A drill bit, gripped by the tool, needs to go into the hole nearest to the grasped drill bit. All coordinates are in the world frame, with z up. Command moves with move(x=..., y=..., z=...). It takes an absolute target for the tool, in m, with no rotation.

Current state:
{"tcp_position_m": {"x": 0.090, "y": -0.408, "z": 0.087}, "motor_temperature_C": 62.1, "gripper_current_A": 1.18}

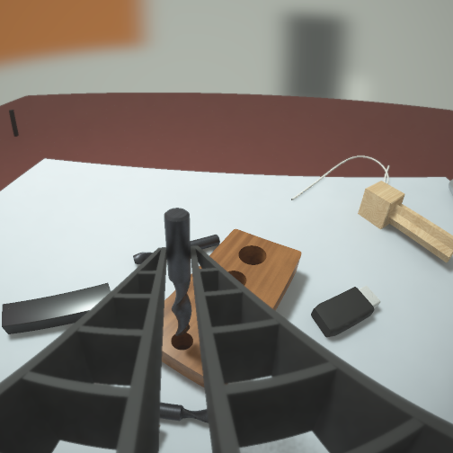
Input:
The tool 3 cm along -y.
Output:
move(x=0.090, y=-0.438, z=0.087)
